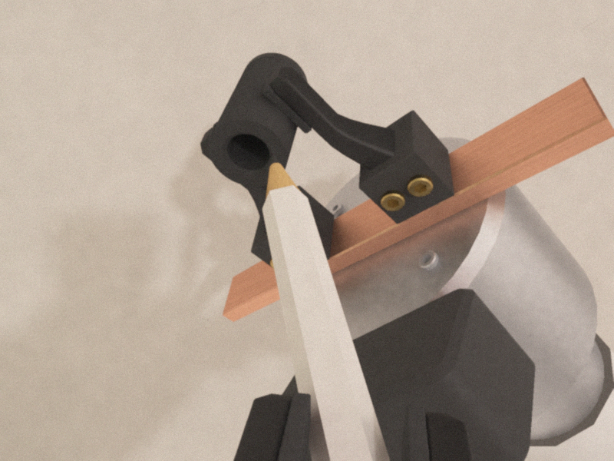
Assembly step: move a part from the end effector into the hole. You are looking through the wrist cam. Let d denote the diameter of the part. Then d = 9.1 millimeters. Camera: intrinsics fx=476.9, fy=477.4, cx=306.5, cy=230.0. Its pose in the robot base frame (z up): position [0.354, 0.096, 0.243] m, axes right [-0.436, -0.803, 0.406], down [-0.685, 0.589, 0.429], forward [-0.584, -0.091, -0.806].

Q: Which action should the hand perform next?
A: Swing the part's tail end 17° left and 9° away from the camera, pivoting on its leading end. Move the part 5.6 mm left and 5.2 mm away from the camera. Then guide it straight in.

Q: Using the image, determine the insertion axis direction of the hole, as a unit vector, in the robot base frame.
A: [0.00, -0.59, -0.81]

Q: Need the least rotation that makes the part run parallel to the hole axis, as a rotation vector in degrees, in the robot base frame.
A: [-18, 5, -4]

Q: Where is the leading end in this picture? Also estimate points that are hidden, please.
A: (273, 157)

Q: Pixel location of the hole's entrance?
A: (247, 155)

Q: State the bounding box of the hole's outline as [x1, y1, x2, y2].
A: [226, 136, 269, 172]

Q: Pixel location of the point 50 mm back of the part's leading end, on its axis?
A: (322, 349)

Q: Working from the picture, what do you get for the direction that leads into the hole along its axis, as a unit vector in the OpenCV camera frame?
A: [0.14, -0.69, 0.71]

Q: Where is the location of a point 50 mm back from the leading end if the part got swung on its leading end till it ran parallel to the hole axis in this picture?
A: (207, 358)

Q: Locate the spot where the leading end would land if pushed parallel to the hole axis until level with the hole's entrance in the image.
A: (276, 146)
